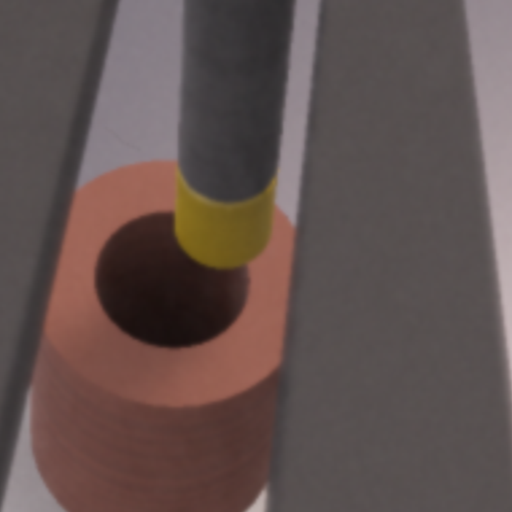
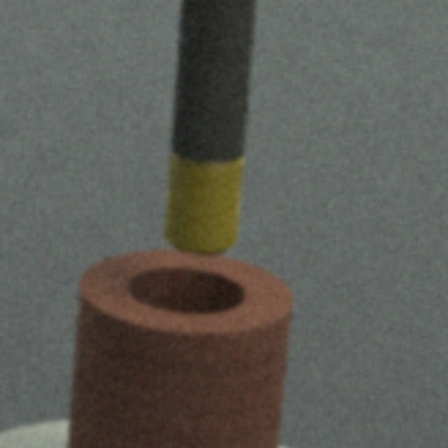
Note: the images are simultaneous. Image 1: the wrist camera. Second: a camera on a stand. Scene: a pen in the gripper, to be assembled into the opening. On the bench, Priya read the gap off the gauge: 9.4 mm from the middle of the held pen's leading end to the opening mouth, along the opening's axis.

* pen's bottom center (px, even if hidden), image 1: [223, 229]
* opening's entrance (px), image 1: [172, 278]
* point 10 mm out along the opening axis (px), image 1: [177, 232]
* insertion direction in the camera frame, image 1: [-0.06, 0.63, 0.77]
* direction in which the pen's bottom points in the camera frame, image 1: [-0.02, 0.63, 0.78]
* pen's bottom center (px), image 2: [200, 245]
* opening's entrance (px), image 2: [186, 290]
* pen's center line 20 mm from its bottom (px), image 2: [210, 114]
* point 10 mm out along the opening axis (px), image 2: [191, 228]
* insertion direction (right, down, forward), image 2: [-0.03, 0.92, 0.39]
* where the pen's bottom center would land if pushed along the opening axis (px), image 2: [194, 304]
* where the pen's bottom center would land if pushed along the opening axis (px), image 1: [217, 273]
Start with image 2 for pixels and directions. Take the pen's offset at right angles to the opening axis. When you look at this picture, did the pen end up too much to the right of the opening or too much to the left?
right
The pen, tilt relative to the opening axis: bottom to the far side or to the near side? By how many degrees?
2° to the near side
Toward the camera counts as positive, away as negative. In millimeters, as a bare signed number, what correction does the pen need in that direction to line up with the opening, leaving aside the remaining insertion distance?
-5.0
